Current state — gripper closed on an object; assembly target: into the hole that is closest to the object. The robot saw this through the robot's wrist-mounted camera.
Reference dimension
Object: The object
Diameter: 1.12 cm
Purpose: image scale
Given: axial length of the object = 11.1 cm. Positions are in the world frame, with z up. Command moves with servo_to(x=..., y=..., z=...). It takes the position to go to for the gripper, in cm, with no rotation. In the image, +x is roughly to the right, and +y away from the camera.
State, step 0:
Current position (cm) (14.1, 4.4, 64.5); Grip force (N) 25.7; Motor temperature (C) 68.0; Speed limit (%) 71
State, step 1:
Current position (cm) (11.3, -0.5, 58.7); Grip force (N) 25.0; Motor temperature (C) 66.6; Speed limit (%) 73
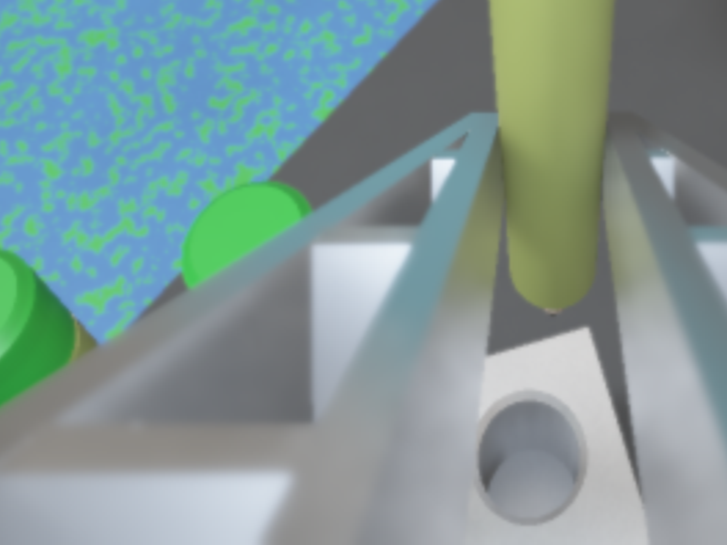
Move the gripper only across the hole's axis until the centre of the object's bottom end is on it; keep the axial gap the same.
servo_to(x=11.0, y=-1.5, z=58.7)

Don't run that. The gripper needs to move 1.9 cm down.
servo_to(x=11.3, y=-0.5, z=56.8)

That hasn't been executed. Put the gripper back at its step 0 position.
servo_to(x=14.1, y=4.4, z=64.5)
